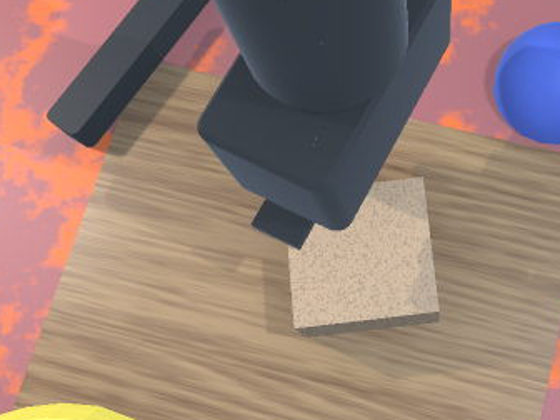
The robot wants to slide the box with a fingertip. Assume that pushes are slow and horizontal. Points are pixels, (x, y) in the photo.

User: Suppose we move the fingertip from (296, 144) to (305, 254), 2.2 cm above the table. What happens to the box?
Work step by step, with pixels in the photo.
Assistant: In the photo, it goes mostly down.
The center of mass is at (363, 259). Projected to the push's height, it's at (362, 255).
The push's line passes left of the center of mass.
Pushing down, left of the center of mass, turns it counterclockwise.
Answer: It slides, and turns counterclockwise by about 40° (seen from above).
